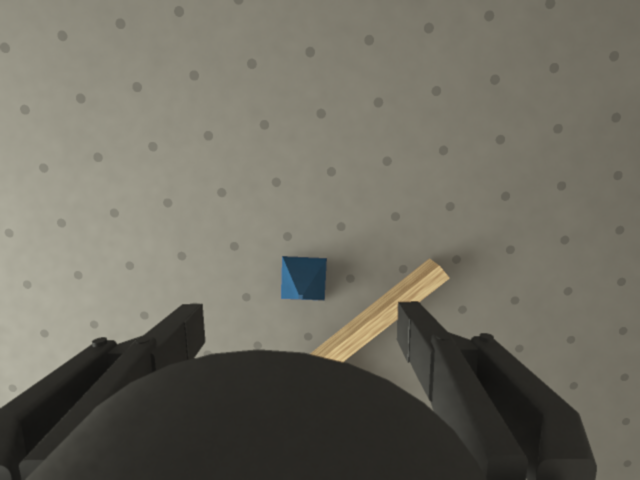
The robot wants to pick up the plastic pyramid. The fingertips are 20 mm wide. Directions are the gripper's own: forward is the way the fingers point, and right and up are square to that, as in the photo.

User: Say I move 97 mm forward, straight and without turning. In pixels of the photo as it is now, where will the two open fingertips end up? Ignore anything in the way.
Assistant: (247, 269) and (368, 268)

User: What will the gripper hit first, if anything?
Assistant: Nothing
